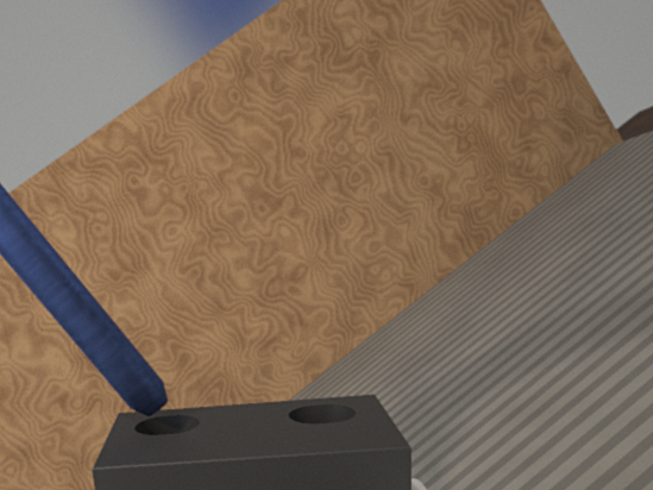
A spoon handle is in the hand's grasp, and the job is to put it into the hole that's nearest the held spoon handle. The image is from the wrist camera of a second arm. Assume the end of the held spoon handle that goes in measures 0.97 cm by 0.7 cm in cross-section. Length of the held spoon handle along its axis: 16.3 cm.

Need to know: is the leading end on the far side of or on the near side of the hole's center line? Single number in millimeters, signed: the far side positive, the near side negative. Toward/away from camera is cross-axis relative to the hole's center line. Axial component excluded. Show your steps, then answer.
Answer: Leading end at (158, 408), hole at (167, 424)
Gap along the axis ≈ 3.8 mm
Pushed straight in, it lands at (160, 424)
Its miss has a component of 1.0 px to the far side
Scale that way ≈ 1.5 px/mm
Offset = 1.0 / 1.5 = 0.7 mm
Answer: 0.7
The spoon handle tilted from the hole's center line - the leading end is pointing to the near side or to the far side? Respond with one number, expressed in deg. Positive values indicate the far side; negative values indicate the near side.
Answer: -5
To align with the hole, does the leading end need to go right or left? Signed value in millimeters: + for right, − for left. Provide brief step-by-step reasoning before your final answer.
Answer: Leading end at (158, 408), hole at (167, 424)
Gap along the axis ≈ 3.8 mm
Pushed straight in, it lands at (160, 424)
Its miss has a component of 6.9 px left
Scale that way ≈ 4.44 px/mm
Offset = 6.9 / 4.44 = 1.6 mm
Answer: 1.6
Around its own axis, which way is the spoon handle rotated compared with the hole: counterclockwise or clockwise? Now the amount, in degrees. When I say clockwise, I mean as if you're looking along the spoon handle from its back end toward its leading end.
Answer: counterclockwise, 1°
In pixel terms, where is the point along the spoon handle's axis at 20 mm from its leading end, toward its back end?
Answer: (100, 339)
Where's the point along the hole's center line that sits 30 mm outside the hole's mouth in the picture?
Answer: (152, 292)
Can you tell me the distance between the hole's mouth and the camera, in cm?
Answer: 15.2 cm
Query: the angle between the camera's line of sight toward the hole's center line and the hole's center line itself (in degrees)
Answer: 70°
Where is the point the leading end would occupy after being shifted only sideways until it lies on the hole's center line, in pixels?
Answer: (165, 408)
